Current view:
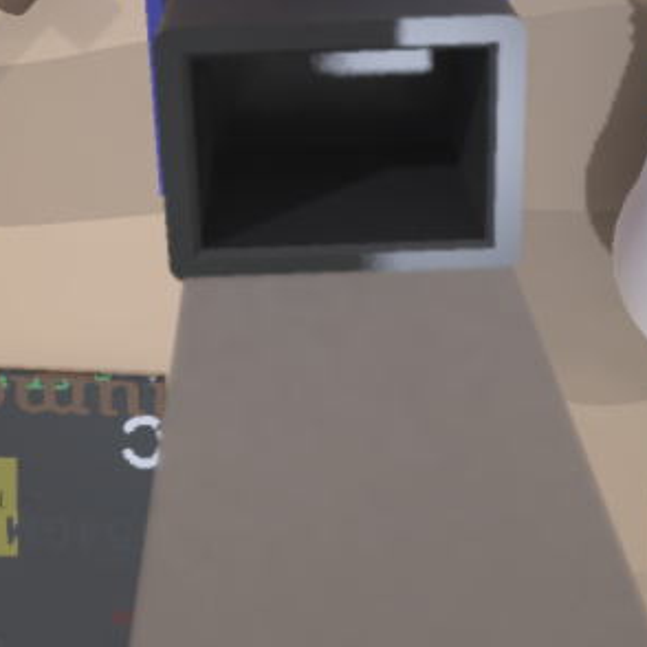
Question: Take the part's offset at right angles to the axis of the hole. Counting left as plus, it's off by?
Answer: 1.6 mm
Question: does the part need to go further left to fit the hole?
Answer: no
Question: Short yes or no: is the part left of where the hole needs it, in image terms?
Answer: Yes
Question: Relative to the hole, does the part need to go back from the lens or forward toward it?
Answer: Forward toward the lens, 0.8 mm.
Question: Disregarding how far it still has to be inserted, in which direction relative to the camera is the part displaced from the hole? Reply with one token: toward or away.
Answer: away
